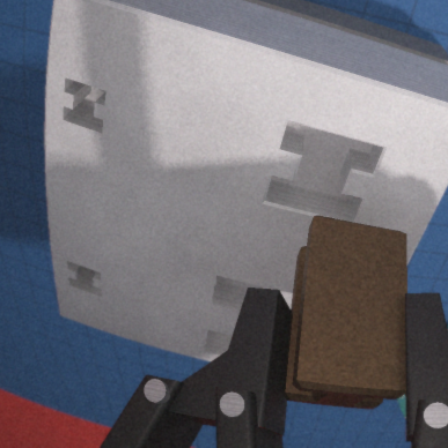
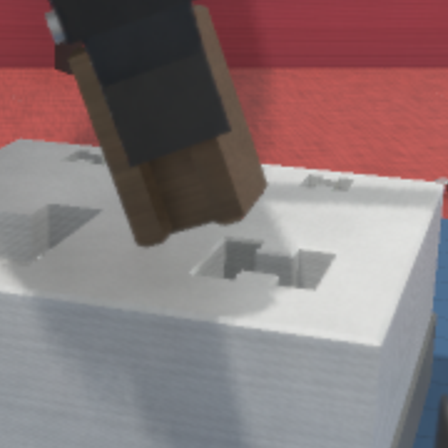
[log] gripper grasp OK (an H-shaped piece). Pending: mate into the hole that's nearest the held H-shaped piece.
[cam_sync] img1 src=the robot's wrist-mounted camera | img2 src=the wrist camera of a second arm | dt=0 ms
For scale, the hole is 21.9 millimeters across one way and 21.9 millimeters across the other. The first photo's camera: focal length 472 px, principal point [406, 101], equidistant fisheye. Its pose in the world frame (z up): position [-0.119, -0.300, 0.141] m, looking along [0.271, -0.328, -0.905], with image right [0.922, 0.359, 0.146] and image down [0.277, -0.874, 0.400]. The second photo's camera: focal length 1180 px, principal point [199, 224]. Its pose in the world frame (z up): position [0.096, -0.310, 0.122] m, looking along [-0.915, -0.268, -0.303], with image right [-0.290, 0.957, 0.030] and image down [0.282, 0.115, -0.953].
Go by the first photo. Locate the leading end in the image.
[349, 242]
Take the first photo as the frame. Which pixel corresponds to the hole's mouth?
[322, 176]
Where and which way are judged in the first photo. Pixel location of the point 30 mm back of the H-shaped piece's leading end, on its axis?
[341, 373]
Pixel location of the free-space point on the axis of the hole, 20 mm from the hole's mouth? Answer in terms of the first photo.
[321, 232]
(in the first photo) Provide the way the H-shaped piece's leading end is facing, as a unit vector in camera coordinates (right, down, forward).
[-0.01, -0.70, 0.72]
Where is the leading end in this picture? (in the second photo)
[206, 220]
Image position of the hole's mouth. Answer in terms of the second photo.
[267, 261]
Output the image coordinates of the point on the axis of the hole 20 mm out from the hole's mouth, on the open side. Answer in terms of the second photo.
[272, 155]
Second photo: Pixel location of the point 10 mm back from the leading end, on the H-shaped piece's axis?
[187, 167]
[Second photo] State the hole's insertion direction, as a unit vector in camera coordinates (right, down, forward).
[-0.03, 0.95, 0.30]
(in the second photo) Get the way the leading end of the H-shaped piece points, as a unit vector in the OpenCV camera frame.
[0.33, 0.92, 0.19]
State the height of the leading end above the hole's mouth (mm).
9.4 mm
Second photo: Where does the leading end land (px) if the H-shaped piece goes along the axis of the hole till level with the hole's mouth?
[204, 270]
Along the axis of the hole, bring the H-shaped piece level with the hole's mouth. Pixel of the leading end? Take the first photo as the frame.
[347, 216]
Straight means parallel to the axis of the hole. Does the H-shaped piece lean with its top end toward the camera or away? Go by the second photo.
away
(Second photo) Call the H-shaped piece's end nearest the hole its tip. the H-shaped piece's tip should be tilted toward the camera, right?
no
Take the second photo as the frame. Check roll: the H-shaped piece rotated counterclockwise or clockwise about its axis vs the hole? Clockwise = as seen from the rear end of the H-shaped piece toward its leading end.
Counterclockwise
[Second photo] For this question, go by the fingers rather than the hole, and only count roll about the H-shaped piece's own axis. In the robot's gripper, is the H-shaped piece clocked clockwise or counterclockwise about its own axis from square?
Clockwise
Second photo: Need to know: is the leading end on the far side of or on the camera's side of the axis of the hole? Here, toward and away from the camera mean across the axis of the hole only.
Camera's side
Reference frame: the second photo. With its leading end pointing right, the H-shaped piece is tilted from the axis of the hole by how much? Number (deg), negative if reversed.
21
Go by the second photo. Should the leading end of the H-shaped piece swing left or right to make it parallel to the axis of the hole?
Left
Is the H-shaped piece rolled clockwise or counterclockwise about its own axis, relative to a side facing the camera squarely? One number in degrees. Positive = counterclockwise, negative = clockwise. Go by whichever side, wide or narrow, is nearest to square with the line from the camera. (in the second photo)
-19
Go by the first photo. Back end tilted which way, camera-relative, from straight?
Away from the camera.
